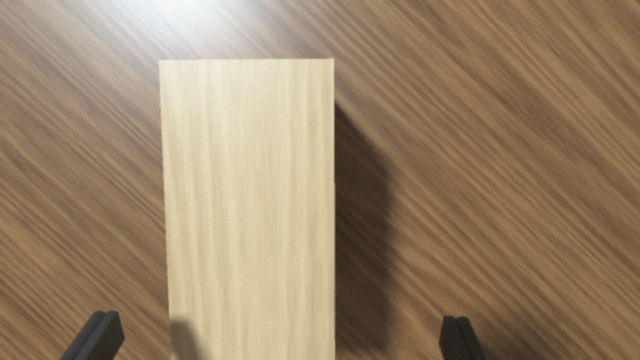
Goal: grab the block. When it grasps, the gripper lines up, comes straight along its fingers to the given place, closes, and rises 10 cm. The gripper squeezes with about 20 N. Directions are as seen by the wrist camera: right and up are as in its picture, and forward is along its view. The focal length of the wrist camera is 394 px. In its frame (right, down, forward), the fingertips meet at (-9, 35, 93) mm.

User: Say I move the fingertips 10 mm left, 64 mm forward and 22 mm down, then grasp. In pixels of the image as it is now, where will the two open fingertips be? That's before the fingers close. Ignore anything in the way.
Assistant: (178, 321) and (366, 324)

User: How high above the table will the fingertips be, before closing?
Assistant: 27 mm

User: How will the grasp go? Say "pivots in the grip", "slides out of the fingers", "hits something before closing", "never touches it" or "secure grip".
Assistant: never touches it
